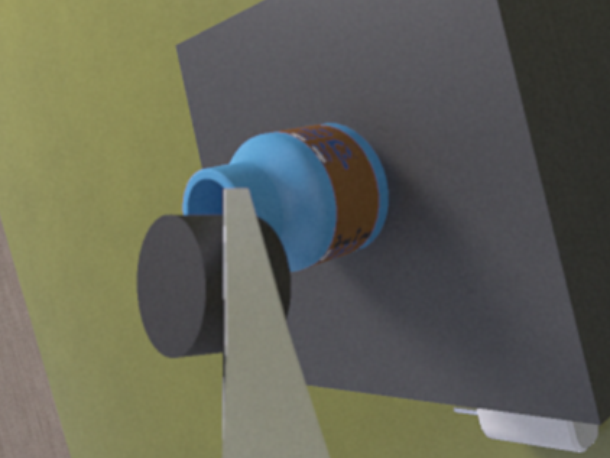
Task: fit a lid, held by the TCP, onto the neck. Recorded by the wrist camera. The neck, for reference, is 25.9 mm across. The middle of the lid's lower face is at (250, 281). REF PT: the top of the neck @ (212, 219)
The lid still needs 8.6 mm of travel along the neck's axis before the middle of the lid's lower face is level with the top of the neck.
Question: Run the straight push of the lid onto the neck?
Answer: Not yet. Swing the lid's rear end 13° down in the image and 3° toward the camera, pivoting on its leading end. Move the lid 16.7 mm up in the image and 18.8 mm away from the camera. Then slide it straight on.
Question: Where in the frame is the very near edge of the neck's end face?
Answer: (241, 208)
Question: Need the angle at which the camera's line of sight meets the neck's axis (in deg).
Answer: 53°
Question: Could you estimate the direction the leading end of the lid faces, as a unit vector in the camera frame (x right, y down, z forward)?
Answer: [0.85, 0.06, 0.52]
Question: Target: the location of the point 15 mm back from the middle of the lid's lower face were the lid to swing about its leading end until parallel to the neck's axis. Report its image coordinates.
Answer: (198, 298)
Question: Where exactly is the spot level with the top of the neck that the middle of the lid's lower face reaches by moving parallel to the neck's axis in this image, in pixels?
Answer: (278, 271)
